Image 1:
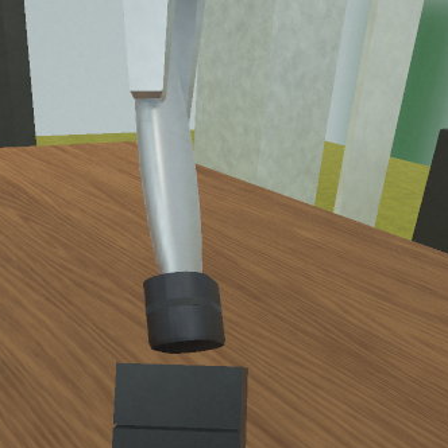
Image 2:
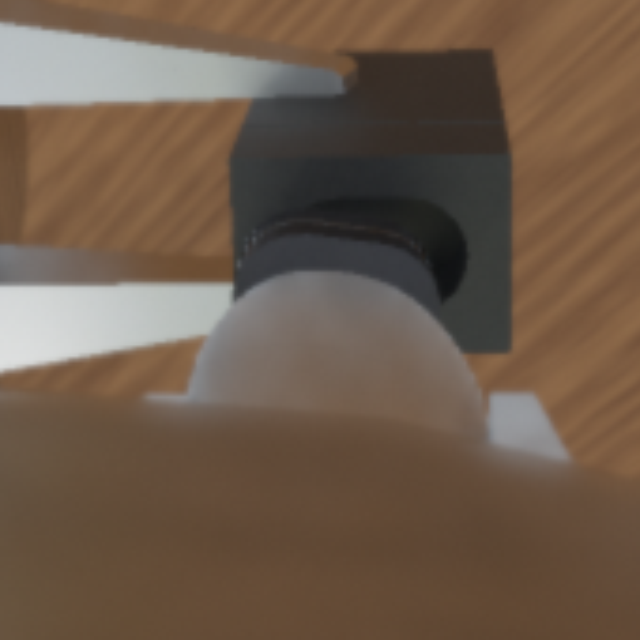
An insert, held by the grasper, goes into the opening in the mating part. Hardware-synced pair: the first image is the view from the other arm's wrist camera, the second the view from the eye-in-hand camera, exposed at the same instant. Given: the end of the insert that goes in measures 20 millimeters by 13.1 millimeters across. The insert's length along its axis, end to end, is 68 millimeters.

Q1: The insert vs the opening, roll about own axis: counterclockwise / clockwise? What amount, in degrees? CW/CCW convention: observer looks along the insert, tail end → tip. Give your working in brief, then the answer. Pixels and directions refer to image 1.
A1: Across its tip, its midline runs from (160, 351) to (218, 342)
Matched to the opening, that would run from (158, 351) to (219, 343)
So it's rolled about 10° clockwise
So: Clockwise, 10°

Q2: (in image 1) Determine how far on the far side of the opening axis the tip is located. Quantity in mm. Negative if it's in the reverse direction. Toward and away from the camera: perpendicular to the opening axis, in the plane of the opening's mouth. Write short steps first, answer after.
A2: Image 1: tip at (189, 347), opening at (190, 365)
Image 2: tip at (335, 272), opening at (372, 257)
Let g be the gap along the axis, d the offset away from image 1's camera, and s the offset to the right in image 1
s ≈ -0.5 mm
In image 1 it looks 3.7 mm out along the axis: 1.0 g - 0.01 d = 3.7
In image 2 it looks -3.7 mm across the axis (right is positive): 0.97 d + 0.25 s = -3.7
Solving: g = 3.7 mm, d = -3.7 mm
So: -3.7

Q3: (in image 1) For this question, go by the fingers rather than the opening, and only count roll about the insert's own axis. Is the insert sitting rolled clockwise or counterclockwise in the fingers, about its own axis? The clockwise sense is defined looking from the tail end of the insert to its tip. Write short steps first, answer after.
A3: Across its tip, its midline runs from (160, 351) to (218, 342)
Square in the fingers, that would run from (158, 351) to (219, 343)
So it's rolled about 9° clockwise
So: Clockwise

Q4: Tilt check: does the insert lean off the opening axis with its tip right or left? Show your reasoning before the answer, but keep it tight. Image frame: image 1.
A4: Tip at (189, 347)
50 mm back along its center line: (164, 120)
If it were straight, that would be at (198, 109)
The difference has a component of 34.7 px left
At about 4.72 px/mm, that's 34.7 / 4.72 = 7.4 mm
Its tail end leans asin(7.4 / 50) = 9° that way, so its tip points right
So: Right

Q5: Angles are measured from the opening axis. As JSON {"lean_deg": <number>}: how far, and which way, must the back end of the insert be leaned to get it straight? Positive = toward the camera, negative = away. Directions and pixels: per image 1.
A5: {"lean_deg": 5}

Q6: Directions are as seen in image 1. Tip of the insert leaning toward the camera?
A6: Yes

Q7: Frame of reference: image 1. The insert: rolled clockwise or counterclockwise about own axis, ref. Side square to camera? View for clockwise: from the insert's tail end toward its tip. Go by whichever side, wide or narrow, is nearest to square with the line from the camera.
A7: Clockwise

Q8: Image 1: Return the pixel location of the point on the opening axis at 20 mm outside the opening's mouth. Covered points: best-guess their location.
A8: (194, 270)

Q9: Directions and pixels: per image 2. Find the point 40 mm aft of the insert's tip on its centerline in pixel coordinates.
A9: (339, 399)

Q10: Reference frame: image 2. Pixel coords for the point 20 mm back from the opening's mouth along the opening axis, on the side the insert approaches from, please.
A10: (365, 341)

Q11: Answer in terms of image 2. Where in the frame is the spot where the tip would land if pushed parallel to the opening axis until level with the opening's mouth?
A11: (337, 258)

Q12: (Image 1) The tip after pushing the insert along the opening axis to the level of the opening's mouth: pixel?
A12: (188, 365)
